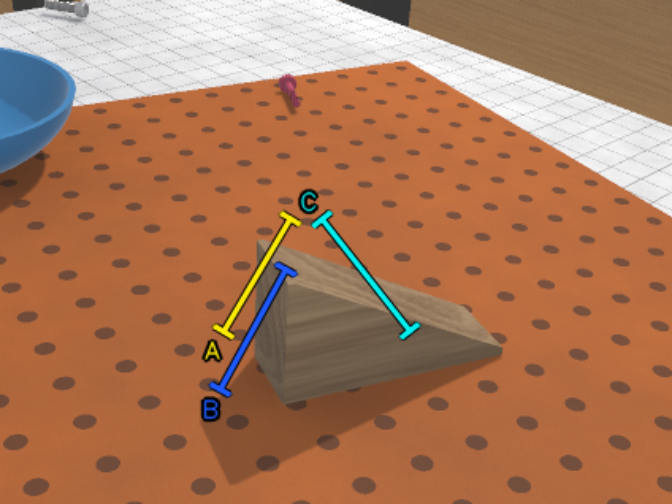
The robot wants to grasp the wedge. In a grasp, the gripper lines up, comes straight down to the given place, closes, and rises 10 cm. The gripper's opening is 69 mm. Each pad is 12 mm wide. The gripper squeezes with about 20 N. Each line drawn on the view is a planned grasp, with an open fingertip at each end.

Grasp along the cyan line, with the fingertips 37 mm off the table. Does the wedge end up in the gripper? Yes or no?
No
